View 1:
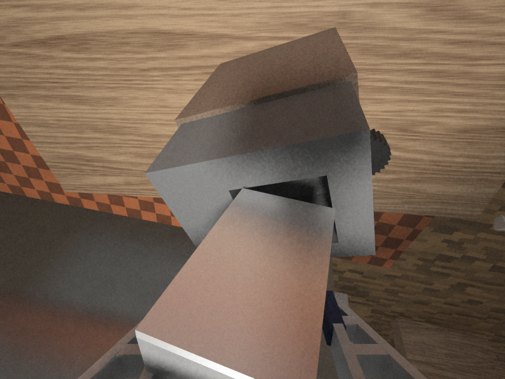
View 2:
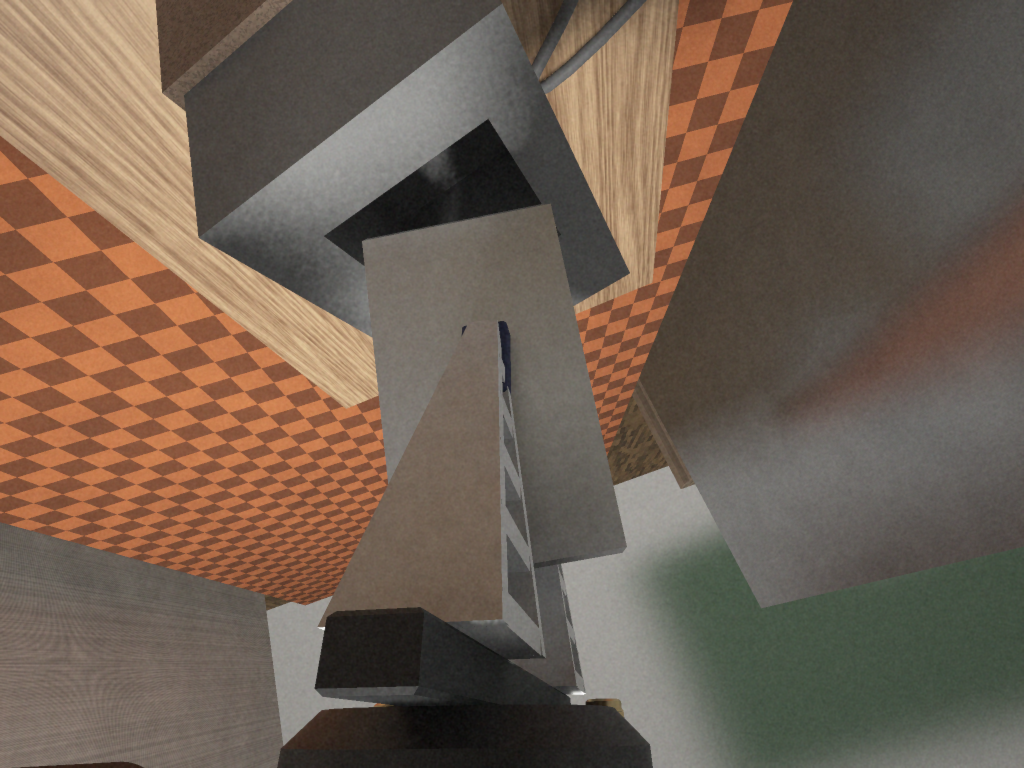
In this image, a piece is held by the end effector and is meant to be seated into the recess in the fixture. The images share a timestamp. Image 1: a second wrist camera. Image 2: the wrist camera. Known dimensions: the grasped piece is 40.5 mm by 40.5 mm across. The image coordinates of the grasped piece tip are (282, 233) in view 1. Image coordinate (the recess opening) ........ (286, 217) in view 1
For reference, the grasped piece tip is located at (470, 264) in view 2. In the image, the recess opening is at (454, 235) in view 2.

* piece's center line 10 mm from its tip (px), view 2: (476, 301)
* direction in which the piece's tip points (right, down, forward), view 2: [-0.17, -0.95, 0.27]
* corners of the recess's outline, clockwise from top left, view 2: (323, 236), (488, 118), (561, 234), (431, 315)
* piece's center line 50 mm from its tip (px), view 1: (245, 330)
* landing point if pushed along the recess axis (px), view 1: (283, 218)
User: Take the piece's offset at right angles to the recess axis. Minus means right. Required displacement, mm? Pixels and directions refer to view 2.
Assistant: 0.8 mm
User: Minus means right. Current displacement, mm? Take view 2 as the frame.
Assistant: -0.8 mm
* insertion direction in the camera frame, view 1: [0.14, -0.65, 0.75]
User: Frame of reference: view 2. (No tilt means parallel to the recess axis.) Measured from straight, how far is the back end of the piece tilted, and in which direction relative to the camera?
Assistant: 10°, away from the camera
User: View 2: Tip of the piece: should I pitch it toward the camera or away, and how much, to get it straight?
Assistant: Away, 10°
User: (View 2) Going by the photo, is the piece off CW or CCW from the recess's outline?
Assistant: It's off 19° CW.
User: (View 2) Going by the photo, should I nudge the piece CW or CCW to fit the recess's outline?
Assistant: Nudge it 19° CCW.
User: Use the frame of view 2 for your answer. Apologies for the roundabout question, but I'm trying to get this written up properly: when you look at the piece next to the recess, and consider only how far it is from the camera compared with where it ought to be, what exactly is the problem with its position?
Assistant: It's too far from the camera
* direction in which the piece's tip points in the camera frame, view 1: [0.32, -0.47, 0.82]
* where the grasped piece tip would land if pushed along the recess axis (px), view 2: (459, 237)
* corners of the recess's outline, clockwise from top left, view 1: (228, 190), (326, 175), (338, 242), (256, 249)
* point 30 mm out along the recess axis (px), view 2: (492, 328)
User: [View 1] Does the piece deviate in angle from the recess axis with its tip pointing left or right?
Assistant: right
